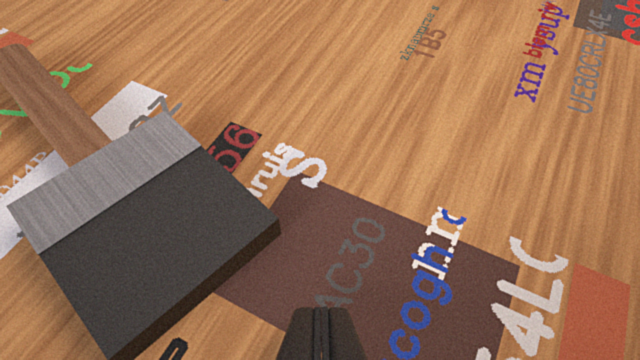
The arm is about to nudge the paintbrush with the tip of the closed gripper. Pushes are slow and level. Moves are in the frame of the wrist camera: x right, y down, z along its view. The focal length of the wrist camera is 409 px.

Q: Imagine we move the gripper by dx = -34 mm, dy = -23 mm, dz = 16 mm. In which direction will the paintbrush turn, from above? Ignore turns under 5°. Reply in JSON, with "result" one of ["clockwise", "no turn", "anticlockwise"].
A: {"result": "no turn"}

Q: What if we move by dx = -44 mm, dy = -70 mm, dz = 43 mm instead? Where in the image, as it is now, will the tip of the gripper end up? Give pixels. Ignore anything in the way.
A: (214, 108)
